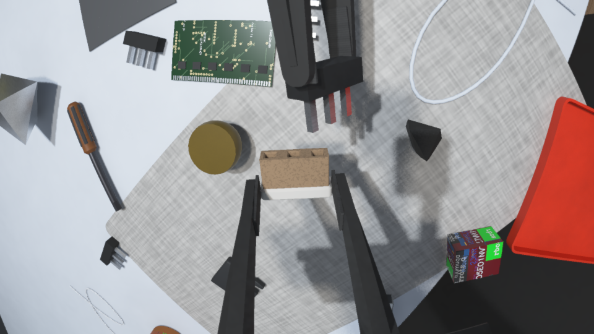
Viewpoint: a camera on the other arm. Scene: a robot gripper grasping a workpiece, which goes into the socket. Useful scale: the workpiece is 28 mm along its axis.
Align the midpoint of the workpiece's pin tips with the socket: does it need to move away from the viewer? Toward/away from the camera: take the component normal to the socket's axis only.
yes
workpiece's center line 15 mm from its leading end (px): [327, 91]
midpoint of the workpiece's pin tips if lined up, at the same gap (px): [292, 120]
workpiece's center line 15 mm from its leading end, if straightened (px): [330, 91]
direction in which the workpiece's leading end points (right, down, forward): [0.12, 0.88, 0.46]
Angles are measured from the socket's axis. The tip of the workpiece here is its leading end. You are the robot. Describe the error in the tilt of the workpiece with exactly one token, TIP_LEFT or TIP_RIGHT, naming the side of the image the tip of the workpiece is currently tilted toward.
TIP_RIGHT
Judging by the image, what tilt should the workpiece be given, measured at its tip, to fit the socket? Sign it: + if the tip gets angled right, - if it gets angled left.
-4°
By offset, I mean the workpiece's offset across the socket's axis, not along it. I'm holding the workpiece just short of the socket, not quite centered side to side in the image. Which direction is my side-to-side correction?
Leftward.
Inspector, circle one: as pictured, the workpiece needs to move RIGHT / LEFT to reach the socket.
Left
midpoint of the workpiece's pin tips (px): [330, 122]
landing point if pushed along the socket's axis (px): [330, 156]
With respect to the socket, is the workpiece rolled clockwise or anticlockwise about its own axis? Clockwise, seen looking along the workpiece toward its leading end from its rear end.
anticlockwise
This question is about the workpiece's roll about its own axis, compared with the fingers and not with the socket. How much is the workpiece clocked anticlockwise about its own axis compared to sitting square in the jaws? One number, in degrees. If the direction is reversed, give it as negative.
-17
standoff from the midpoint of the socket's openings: 17.9 mm
